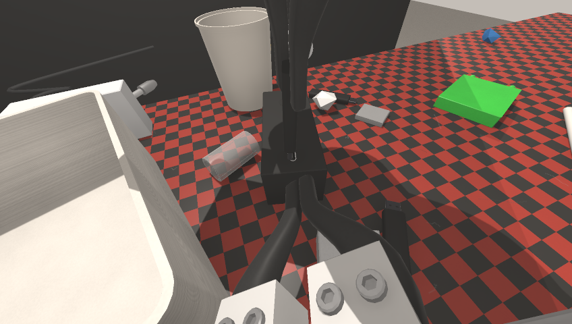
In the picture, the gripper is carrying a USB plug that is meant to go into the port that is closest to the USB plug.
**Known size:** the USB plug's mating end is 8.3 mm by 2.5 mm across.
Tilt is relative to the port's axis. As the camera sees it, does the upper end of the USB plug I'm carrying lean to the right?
Yes
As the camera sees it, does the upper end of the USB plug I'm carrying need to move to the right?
No
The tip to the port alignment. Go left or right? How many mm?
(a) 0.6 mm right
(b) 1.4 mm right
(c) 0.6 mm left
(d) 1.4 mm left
b
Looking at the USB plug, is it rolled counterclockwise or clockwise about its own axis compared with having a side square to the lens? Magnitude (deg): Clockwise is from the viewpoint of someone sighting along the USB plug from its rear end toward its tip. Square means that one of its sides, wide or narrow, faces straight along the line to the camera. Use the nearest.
0.5° counterclockwise
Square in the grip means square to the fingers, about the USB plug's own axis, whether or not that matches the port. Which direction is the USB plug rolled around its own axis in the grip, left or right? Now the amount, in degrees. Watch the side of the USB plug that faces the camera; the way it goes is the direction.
18.6° left
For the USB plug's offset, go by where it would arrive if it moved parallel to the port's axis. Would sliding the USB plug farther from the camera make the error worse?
No
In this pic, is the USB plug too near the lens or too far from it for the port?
Too near
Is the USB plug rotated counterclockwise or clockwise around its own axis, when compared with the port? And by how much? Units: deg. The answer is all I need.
4.3° clockwise
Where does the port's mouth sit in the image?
[292, 154]
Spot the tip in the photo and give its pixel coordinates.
[289, 154]
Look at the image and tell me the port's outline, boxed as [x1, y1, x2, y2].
[289, 149, 295, 160]
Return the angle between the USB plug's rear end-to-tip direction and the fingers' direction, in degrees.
3.7
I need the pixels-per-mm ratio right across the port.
1.8
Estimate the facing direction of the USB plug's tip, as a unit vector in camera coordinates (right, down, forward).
[0.01, 0.65, 0.76]
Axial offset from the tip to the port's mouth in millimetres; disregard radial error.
2.6 mm
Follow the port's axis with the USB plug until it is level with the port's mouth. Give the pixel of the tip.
[290, 157]
